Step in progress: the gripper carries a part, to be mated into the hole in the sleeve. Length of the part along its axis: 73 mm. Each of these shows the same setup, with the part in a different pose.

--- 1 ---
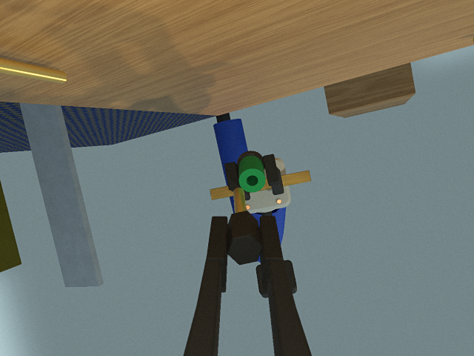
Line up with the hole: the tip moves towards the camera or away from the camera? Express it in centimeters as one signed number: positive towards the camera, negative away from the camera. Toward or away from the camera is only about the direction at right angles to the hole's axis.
0.64
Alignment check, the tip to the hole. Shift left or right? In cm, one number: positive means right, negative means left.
0.96
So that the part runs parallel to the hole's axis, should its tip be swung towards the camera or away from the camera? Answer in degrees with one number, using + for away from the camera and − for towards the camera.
-7
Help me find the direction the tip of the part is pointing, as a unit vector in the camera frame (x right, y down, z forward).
[-0.04, -0.33, 0.94]

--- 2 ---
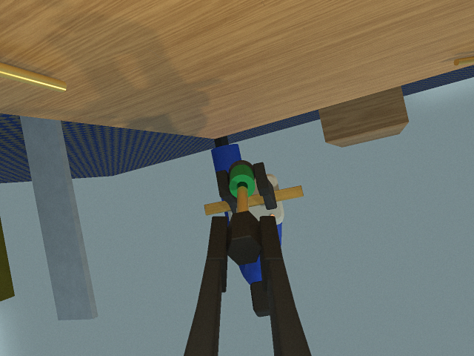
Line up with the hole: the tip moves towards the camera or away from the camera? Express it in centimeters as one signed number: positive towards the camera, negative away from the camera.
0.00
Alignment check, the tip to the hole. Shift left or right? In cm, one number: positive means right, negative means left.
0.00
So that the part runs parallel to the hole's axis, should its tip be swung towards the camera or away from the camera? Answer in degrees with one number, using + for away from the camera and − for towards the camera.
0
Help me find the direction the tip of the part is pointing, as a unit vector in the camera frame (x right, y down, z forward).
[0.00, -0.35, 0.94]
